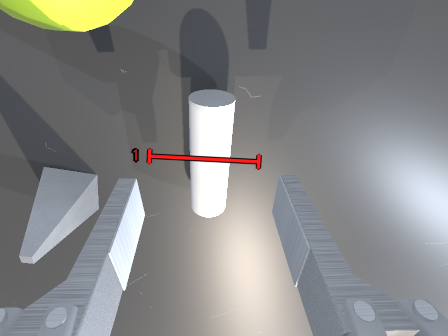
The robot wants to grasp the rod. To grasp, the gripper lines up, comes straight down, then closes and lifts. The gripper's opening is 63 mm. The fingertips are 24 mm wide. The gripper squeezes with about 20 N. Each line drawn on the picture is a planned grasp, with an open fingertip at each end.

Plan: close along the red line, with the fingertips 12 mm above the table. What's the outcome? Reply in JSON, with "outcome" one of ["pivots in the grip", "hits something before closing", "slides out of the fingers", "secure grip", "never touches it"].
{"outcome": "secure grip"}
